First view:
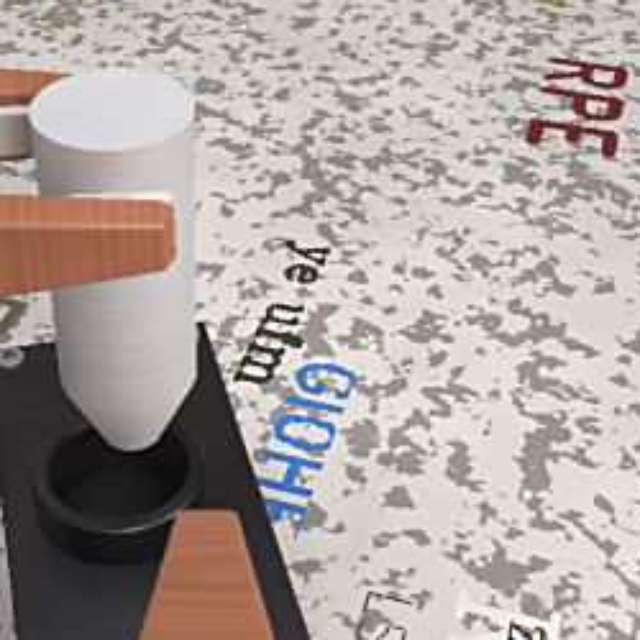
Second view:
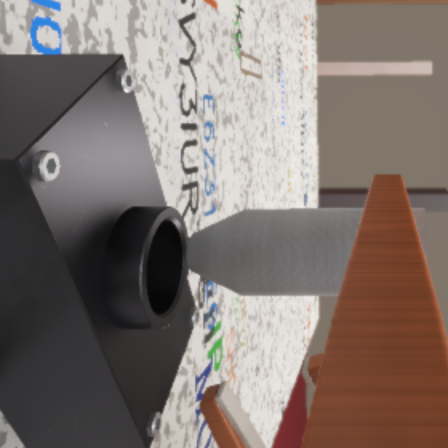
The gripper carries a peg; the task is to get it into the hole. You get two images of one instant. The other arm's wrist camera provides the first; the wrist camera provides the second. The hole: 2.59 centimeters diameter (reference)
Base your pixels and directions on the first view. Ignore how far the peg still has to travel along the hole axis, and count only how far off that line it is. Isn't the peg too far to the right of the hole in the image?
Yes
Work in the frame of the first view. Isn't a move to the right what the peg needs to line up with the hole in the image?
No
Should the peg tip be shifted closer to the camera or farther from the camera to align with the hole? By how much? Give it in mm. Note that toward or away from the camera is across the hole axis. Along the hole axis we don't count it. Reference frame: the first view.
3 mm closer
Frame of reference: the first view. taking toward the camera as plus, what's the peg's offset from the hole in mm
-3 mm
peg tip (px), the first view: (131, 430)
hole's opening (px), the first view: (117, 465)
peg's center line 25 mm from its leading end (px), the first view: (125, 325)
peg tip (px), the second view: (193, 251)
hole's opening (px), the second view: (168, 266)
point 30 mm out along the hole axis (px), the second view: (275, 266)
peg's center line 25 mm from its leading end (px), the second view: (281, 251)
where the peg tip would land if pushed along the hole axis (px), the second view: (170, 251)
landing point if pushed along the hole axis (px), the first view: (133, 454)
